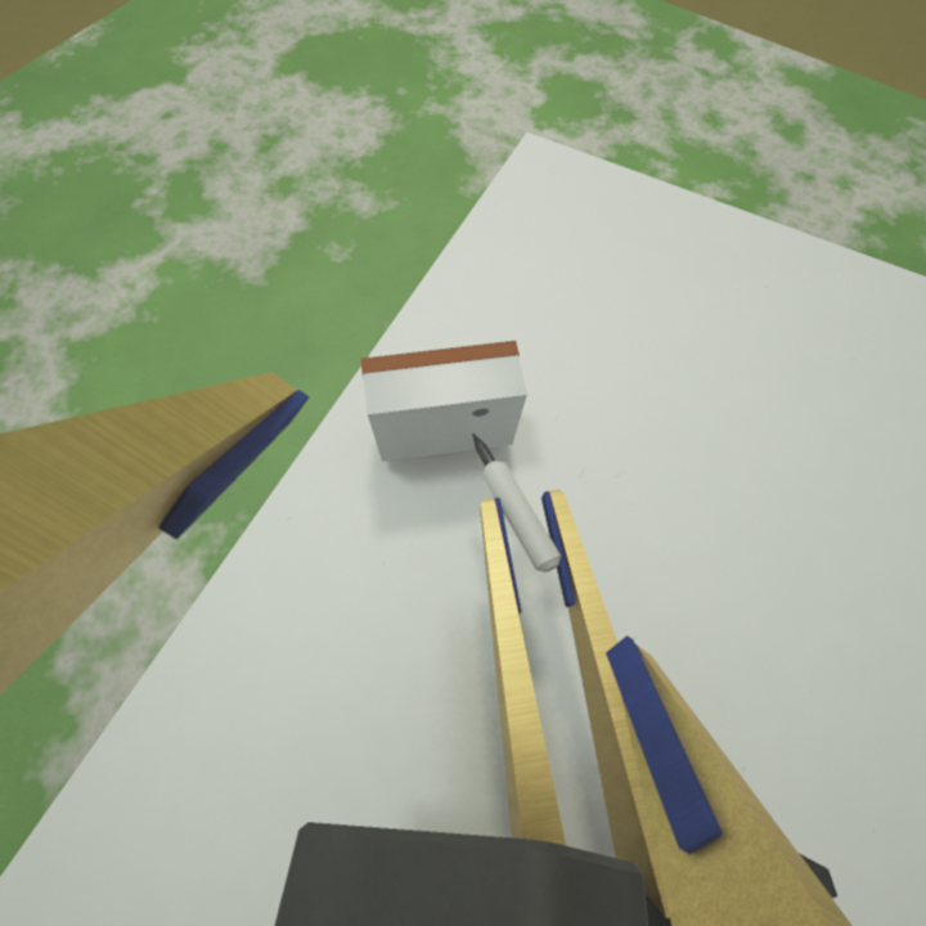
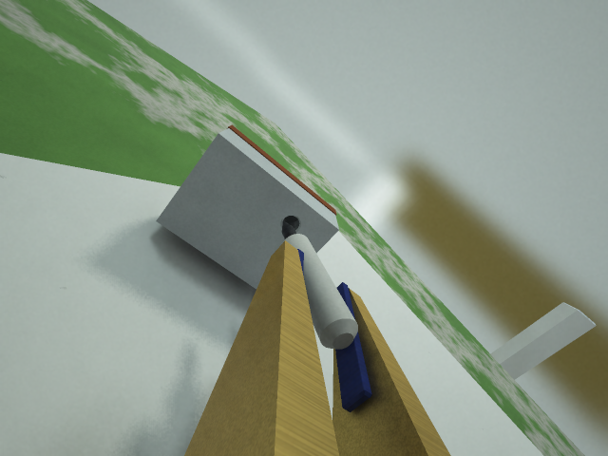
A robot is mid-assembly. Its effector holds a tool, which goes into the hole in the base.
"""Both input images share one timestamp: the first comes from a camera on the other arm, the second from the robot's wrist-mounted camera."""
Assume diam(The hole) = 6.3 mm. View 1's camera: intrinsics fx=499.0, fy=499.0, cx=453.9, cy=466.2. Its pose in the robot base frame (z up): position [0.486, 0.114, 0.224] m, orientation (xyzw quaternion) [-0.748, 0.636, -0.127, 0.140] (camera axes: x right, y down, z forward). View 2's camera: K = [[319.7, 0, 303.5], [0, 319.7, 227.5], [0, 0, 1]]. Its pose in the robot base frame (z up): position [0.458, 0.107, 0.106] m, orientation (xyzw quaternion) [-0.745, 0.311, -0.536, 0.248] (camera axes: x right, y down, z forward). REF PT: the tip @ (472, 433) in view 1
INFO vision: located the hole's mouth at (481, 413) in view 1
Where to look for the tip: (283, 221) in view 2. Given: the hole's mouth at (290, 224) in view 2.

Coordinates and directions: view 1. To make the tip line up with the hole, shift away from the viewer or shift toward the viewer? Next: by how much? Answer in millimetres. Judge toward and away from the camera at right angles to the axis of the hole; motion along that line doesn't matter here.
away, 2.4 mm

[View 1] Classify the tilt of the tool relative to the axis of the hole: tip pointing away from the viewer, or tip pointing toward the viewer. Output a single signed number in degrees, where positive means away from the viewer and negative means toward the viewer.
3
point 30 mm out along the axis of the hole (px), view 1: (496, 494)
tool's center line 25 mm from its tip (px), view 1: (507, 493)
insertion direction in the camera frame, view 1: [-0.15, -0.92, 0.37]
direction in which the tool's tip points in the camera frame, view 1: [-0.43, -0.80, 0.42]
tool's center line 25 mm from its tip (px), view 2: (304, 264)
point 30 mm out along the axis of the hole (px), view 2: (286, 264)
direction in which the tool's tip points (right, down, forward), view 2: [-0.29, -0.48, 0.83]
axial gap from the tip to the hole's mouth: 8.0 mm
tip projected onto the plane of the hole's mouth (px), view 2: (284, 213)
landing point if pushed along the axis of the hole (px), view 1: (469, 412)
